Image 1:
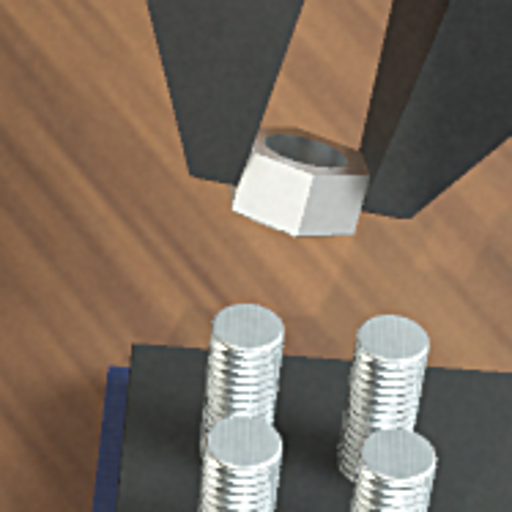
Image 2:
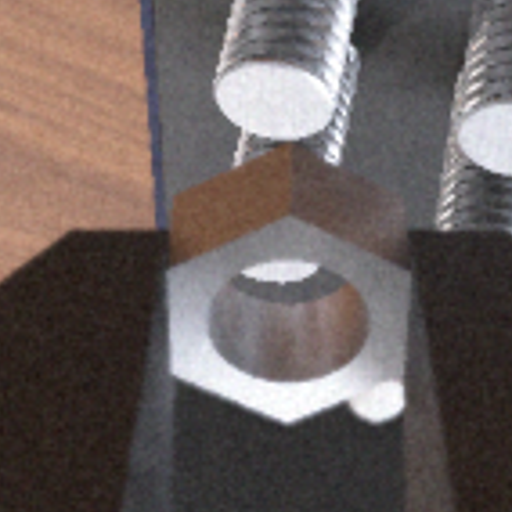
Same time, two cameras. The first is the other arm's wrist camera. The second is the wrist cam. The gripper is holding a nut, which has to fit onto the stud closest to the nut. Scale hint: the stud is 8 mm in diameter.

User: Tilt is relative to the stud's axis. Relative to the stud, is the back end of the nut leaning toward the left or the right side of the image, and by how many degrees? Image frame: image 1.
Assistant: Toward the right side, 7.7 degrees

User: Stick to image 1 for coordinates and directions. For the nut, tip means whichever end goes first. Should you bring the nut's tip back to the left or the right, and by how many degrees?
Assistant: The right, 7.7°

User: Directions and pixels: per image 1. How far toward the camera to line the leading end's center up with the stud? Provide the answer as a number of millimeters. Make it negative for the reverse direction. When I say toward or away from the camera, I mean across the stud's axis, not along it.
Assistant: 4
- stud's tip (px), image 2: (273, 103)
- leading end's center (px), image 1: (289, 211)
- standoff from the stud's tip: 13 mm
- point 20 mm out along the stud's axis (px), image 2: (211, 376)
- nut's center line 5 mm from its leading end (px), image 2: (288, 302)
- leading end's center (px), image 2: (288, 245)
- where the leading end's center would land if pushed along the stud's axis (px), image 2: (324, 73)
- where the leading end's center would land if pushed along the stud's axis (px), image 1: (277, 305)
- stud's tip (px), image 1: (248, 326)
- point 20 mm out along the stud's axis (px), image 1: (265, 176)

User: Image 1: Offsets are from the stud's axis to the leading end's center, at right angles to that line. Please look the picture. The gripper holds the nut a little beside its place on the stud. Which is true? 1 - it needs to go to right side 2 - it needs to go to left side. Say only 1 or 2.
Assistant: 2

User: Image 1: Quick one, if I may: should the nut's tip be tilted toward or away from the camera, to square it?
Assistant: Away

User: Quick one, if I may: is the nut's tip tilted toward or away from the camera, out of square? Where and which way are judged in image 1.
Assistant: Toward

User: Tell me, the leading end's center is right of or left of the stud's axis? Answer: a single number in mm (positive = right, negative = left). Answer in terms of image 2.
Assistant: 3

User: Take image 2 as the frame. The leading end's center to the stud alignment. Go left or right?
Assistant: left
